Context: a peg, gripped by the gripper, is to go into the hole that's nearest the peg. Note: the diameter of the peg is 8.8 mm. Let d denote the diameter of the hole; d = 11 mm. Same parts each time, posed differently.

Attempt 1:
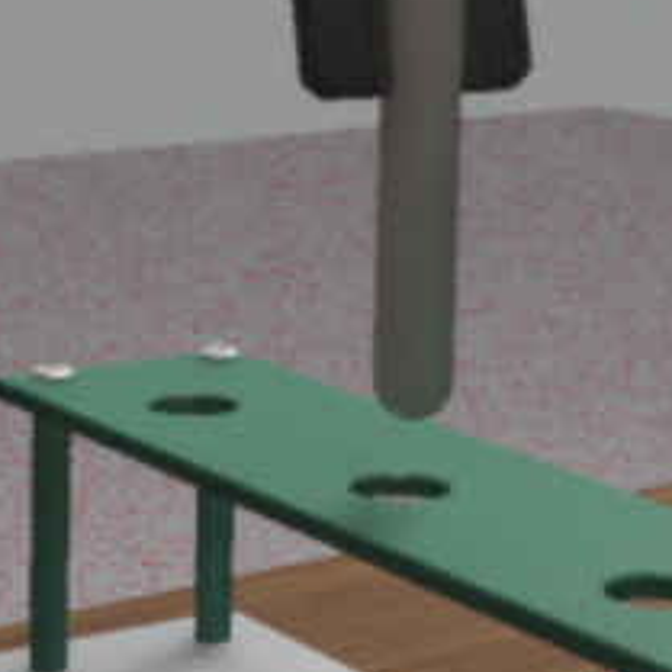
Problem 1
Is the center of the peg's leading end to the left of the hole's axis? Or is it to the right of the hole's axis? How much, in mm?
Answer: 1 mm right

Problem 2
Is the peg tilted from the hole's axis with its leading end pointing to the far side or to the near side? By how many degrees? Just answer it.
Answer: 0.0°

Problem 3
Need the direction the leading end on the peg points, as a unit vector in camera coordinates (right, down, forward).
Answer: [-0.02, 1.00, 0.08]

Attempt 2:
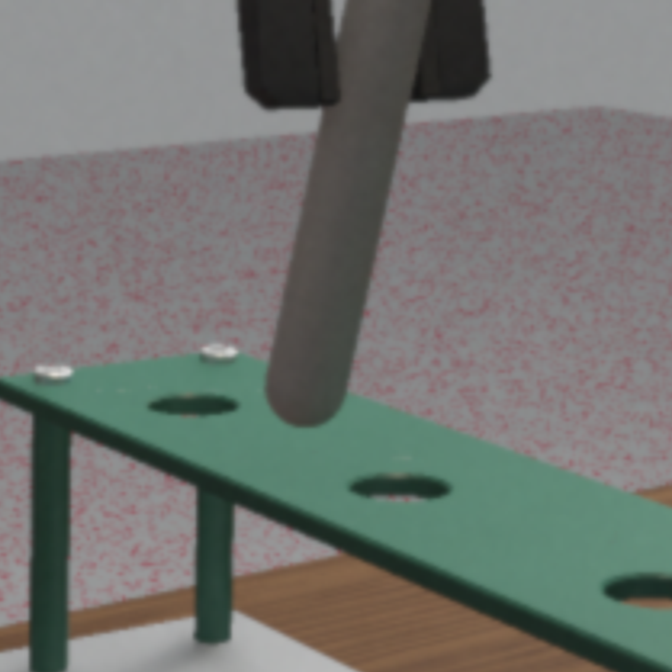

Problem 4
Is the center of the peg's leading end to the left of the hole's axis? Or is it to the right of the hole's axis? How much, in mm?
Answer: 11 mm left

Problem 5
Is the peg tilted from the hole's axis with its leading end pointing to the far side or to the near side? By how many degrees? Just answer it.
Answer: 0.3° to the far side

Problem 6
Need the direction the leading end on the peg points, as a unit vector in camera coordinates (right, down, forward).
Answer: [-0.21, 0.97, 0.09]

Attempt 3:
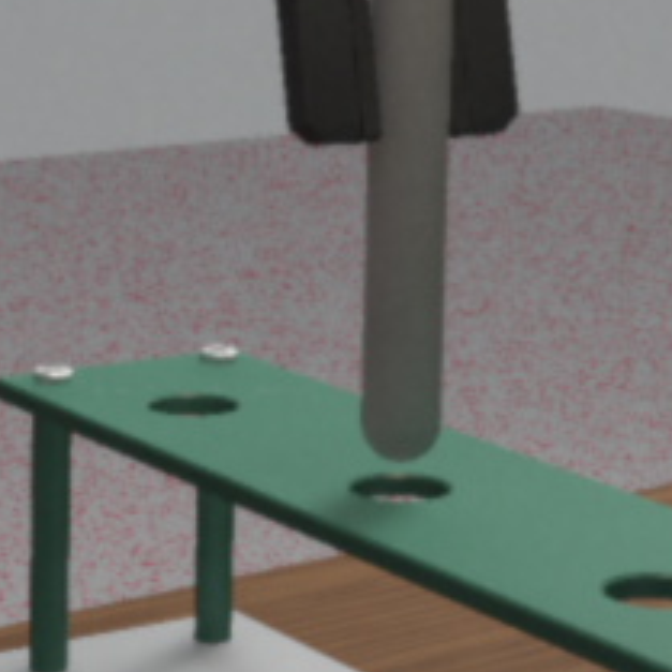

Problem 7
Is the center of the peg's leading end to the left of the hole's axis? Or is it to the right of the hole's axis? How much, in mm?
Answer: 0 mm

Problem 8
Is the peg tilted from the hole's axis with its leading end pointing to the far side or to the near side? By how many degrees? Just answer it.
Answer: 0.0°

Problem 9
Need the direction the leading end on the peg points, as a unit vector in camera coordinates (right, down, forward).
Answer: [-0.02, 1.00, 0.08]
